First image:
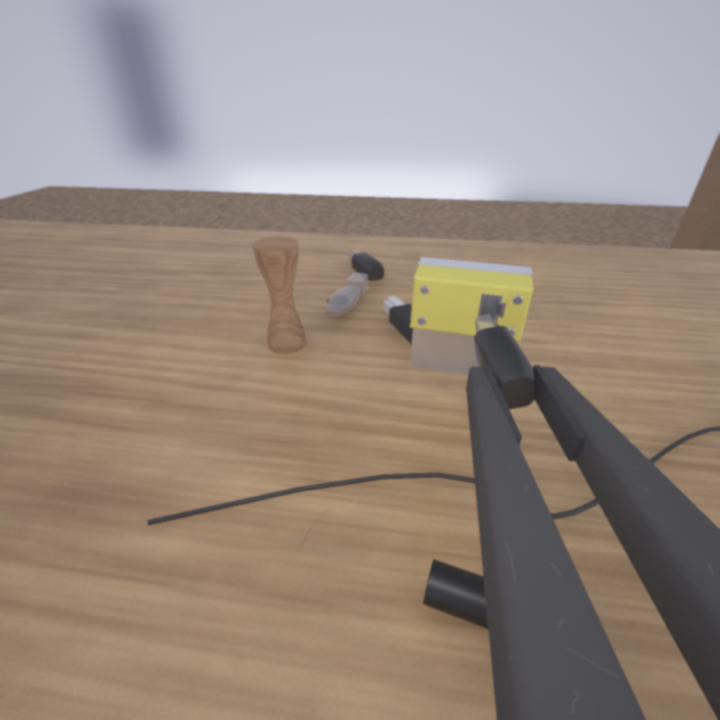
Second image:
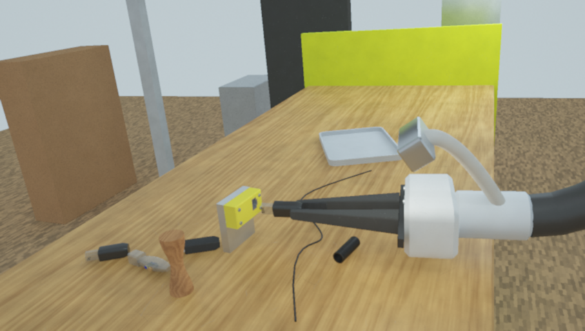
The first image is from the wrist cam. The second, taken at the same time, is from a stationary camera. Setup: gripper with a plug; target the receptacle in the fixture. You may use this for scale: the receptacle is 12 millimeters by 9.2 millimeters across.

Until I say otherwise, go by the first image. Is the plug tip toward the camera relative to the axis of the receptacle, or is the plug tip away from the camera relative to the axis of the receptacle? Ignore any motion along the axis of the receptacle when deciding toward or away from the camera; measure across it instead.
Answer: Away

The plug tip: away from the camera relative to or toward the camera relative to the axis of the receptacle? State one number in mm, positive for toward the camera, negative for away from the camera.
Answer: -3

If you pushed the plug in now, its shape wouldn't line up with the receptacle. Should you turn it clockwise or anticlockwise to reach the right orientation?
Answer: Turn it clockwise.

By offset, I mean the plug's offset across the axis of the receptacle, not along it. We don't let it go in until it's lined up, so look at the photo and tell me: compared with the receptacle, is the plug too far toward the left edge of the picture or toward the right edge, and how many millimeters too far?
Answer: Toward the left edge, 2 mm

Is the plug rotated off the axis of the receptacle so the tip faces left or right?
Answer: Left

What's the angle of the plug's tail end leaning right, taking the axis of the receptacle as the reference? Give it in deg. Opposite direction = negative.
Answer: 15
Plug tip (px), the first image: (483, 326)
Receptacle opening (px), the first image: (489, 308)
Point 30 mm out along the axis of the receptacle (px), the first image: (488, 341)
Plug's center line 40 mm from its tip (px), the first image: (510, 379)
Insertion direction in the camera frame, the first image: [0.27, -0.54, 0.80]
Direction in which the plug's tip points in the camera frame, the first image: [0.00, -0.55, 0.83]
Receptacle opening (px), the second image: (254, 203)
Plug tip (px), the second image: (261, 208)
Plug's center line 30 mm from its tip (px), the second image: (286, 209)
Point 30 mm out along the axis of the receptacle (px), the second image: (276, 207)
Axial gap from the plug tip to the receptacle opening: 11 mm
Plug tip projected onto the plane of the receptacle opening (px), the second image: (253, 207)
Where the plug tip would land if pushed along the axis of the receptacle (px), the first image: (483, 314)

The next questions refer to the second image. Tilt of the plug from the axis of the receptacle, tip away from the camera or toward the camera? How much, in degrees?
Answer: Toward, 13°

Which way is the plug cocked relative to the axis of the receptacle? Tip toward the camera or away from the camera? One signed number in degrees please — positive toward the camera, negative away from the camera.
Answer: 13
